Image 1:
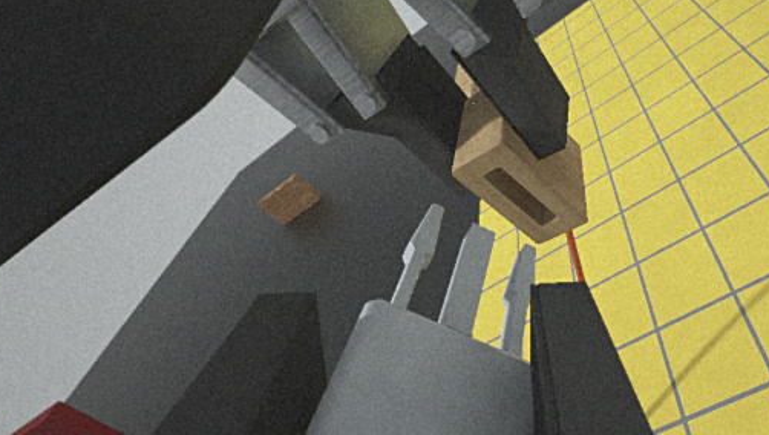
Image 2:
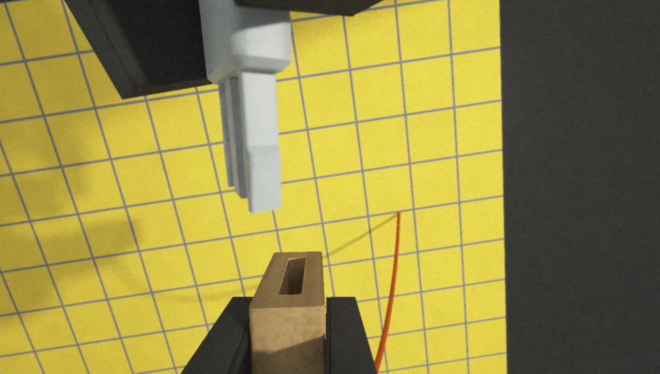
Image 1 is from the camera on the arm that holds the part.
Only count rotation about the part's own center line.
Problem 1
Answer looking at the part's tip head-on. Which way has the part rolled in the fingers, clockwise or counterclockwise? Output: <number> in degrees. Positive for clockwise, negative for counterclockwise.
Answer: -23

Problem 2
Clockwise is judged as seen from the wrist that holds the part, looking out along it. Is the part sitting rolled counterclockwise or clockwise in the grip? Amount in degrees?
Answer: Clockwise, 23°

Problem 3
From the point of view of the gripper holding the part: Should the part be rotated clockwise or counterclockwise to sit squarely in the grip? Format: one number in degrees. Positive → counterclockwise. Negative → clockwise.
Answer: 23
